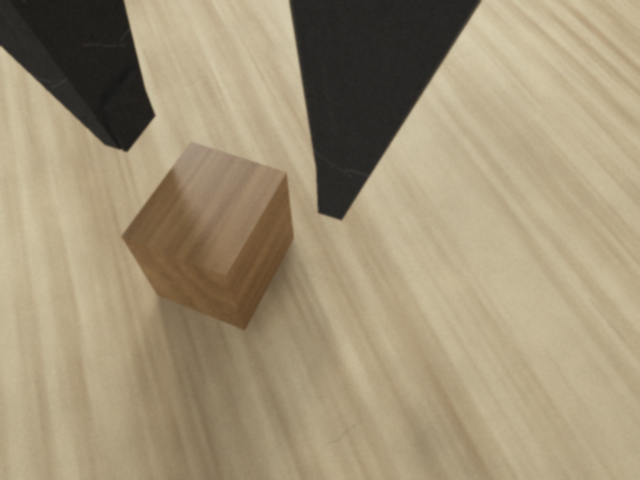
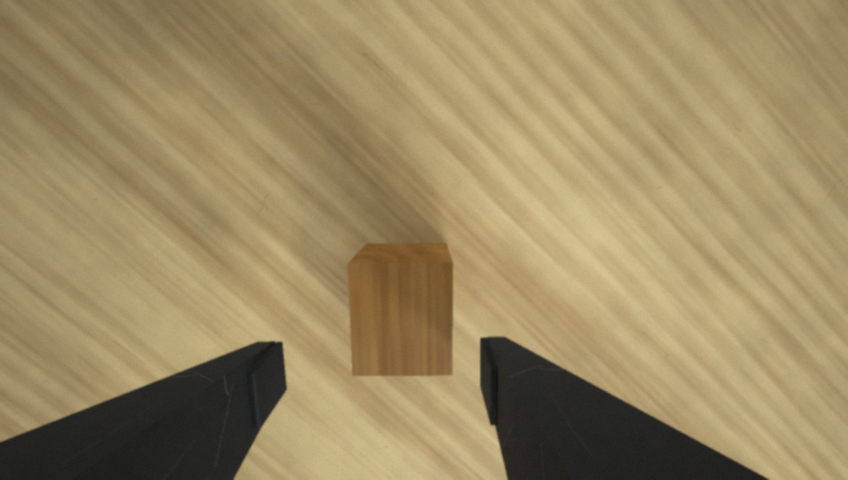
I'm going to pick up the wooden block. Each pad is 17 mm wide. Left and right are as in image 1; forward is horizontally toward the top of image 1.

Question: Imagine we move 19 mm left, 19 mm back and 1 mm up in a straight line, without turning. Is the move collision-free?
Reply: Yes.
